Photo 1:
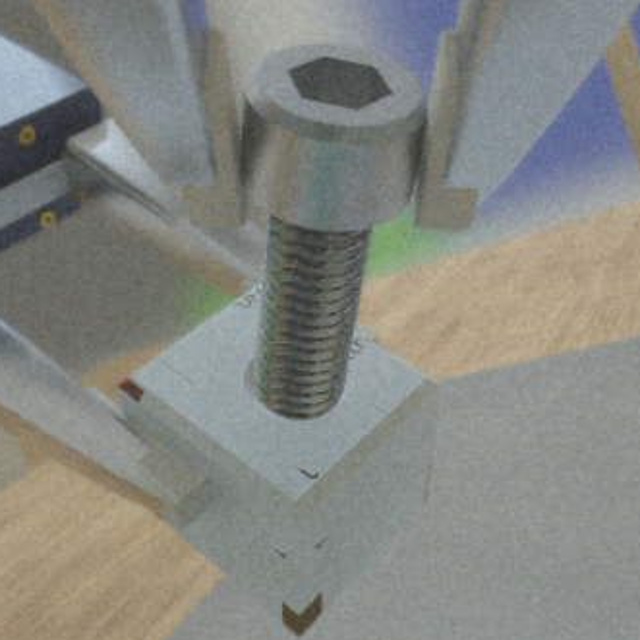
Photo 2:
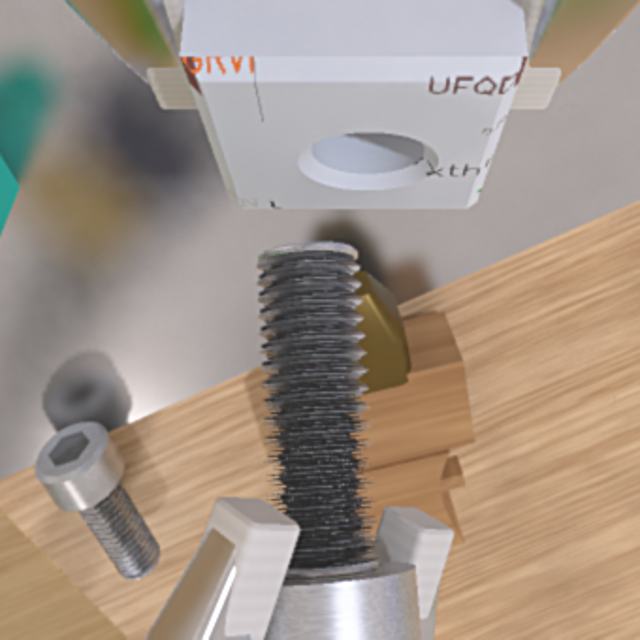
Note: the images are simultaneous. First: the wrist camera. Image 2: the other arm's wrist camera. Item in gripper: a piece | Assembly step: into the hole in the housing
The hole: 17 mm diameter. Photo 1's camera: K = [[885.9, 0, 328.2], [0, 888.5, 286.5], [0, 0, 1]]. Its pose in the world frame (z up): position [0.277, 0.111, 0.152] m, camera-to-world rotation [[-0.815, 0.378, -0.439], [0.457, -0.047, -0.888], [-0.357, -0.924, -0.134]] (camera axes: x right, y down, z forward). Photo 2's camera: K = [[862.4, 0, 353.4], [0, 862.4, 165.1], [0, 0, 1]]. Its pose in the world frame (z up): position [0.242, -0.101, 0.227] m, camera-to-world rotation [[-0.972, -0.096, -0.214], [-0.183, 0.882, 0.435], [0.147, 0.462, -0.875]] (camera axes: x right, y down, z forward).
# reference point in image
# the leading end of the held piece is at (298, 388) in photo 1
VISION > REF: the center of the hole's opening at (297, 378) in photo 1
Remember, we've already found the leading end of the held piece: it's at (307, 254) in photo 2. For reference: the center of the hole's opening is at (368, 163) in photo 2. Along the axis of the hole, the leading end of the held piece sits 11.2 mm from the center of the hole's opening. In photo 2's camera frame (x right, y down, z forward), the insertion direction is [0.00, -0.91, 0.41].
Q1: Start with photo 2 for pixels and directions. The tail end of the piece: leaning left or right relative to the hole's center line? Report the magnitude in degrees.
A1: right, 4 degrees

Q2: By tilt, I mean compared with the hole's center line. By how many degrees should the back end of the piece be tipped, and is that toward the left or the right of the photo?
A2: 4°, toward the left.

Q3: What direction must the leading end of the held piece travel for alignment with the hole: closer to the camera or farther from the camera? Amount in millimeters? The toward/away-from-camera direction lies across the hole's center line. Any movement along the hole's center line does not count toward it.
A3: closer, 9.0 mm

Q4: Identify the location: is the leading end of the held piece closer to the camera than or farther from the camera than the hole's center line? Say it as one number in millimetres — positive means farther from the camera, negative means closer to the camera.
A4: 9.0

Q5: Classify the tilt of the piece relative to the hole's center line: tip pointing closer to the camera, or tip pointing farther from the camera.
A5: closer

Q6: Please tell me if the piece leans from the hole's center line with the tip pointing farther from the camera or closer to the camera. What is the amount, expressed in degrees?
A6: closer, 4 degrees
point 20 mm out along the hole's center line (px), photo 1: (295, 301)
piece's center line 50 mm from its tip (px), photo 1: (331, 144)
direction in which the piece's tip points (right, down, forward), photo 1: [-0.11, 0.75, 0.66]
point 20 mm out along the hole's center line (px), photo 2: (369, 294)
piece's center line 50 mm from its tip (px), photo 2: (327, 618)
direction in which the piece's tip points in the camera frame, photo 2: [-0.07, -0.94, 0.34]
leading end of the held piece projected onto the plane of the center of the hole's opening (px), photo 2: (308, 186)
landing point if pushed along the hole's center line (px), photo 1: (298, 429)

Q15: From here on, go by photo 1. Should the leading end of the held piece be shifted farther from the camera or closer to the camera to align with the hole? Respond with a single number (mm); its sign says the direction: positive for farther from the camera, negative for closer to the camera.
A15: 12.8

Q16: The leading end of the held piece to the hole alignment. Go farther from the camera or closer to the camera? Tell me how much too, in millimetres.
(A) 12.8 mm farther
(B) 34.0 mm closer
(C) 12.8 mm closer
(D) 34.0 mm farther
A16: A

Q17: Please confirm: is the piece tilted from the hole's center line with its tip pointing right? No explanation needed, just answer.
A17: no
